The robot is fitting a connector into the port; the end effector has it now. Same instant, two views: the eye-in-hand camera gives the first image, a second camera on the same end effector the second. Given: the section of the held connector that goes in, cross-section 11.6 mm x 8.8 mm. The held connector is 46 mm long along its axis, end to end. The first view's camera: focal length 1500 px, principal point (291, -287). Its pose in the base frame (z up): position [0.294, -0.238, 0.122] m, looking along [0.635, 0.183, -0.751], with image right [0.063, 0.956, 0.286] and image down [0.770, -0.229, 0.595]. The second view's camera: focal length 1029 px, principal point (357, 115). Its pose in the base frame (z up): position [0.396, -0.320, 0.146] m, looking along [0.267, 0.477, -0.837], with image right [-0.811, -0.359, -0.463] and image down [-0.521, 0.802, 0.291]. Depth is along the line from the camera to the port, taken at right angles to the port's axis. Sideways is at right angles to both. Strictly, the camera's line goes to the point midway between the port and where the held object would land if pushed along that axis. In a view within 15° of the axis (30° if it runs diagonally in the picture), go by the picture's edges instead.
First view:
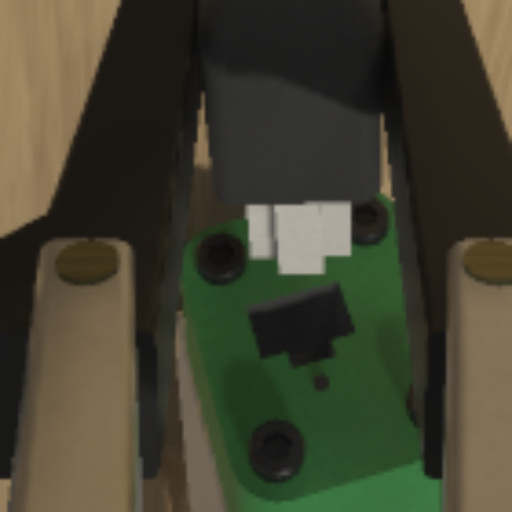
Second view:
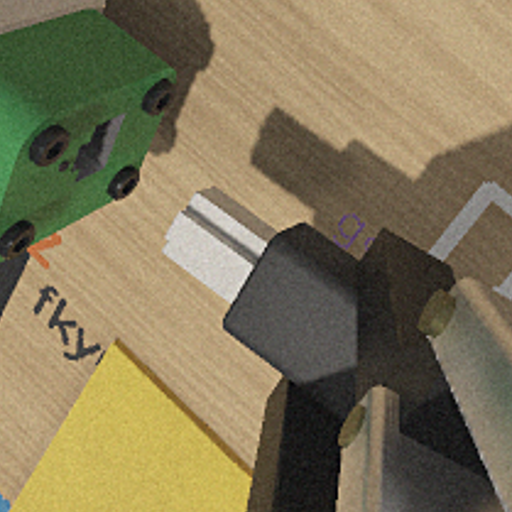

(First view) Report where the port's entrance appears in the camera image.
(300, 319)

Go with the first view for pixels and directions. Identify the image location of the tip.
(301, 233)

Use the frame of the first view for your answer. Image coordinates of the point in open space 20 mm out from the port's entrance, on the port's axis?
(301, 228)

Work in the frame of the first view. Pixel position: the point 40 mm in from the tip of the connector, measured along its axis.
(289, 3)

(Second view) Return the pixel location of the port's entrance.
(100, 147)

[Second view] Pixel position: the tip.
(187, 218)

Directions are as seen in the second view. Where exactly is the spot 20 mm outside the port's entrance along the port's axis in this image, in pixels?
(191, 221)

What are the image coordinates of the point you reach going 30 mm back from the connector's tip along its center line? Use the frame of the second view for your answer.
(339, 329)

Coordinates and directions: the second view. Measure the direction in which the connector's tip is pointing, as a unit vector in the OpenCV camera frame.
[-0.81, -0.54, 0.23]

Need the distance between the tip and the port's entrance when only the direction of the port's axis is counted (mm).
19.2 mm

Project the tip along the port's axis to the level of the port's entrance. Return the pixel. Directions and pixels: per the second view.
(99, 147)

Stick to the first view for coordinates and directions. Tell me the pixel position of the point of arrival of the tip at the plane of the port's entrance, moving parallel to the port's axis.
(300, 320)

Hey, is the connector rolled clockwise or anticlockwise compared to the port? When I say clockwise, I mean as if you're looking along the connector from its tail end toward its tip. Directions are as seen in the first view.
Clockwise

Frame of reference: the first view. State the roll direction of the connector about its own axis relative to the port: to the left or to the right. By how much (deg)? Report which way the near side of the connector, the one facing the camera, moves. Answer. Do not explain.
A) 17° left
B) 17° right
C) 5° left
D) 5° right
A

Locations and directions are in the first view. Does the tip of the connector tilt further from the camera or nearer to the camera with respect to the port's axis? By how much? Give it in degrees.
Nearer, 1°

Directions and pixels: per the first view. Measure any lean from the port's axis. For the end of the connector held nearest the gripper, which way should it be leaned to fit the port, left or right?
right

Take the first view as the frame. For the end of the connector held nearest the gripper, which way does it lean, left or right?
left
